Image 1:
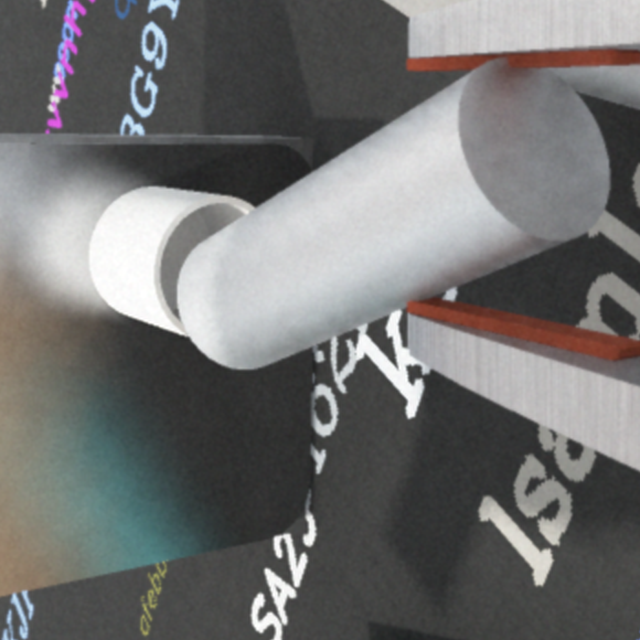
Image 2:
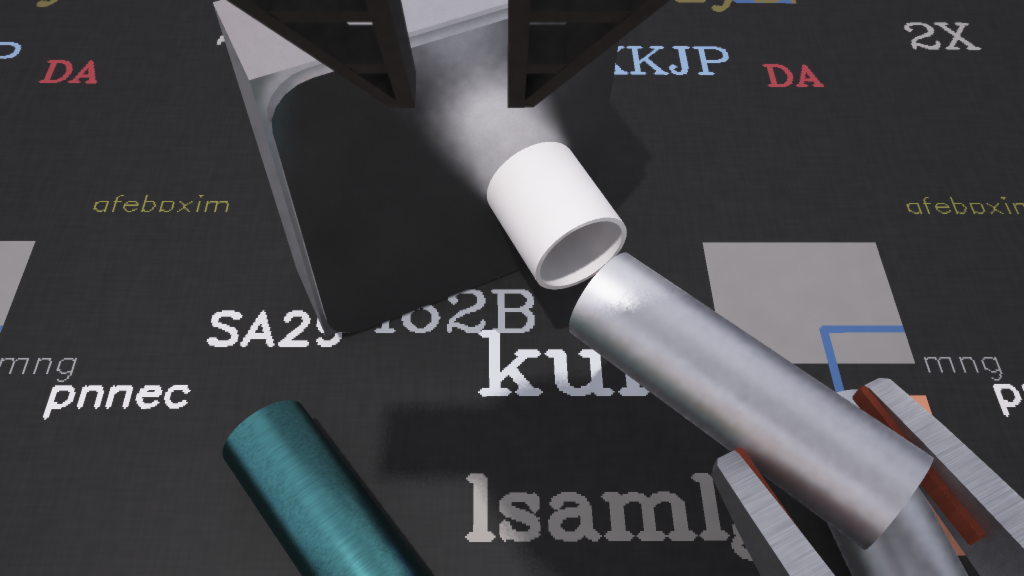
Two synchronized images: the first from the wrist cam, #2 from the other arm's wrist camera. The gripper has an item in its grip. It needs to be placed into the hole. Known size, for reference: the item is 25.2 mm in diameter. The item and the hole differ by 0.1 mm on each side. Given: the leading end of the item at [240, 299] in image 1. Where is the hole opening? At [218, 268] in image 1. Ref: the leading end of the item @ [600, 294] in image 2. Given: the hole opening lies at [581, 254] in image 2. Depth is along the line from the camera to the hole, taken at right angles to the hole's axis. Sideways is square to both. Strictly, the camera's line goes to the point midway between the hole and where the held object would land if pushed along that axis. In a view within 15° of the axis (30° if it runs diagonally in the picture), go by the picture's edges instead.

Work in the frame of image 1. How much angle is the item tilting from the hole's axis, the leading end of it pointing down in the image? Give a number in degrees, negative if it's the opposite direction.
20
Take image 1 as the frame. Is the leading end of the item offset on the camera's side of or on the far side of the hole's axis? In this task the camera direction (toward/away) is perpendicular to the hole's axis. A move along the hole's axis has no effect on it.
camera's side
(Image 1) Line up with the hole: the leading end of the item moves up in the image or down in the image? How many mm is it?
5 mm up
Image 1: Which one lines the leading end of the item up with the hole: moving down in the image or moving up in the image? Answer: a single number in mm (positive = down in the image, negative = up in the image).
-5
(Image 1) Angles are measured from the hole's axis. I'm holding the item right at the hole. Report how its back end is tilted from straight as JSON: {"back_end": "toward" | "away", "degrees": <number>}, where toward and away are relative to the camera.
{"back_end": "toward", "degrees": 7}
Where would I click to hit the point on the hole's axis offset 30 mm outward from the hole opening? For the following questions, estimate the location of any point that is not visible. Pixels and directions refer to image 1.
[302, 288]
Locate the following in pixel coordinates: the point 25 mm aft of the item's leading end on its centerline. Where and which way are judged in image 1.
[309, 263]
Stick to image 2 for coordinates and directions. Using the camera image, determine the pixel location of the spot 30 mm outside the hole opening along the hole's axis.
[639, 340]
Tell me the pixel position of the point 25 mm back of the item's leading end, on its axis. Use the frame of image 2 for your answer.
[680, 350]
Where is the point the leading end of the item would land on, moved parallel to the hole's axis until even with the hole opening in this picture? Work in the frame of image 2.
[570, 250]
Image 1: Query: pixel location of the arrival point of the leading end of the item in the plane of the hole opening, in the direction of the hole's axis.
[199, 288]
